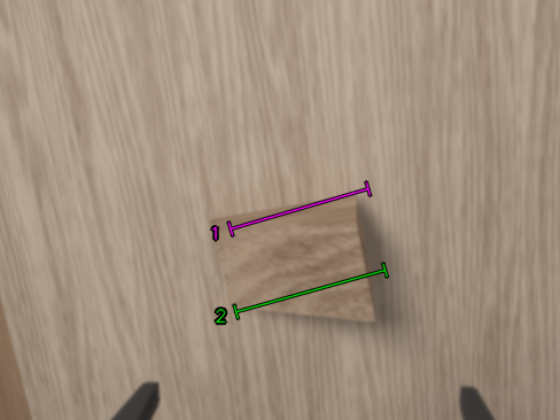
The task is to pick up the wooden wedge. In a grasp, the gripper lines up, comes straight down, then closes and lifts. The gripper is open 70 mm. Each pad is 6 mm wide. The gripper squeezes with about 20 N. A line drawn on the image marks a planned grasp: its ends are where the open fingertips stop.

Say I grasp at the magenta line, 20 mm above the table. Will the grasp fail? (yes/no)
yes
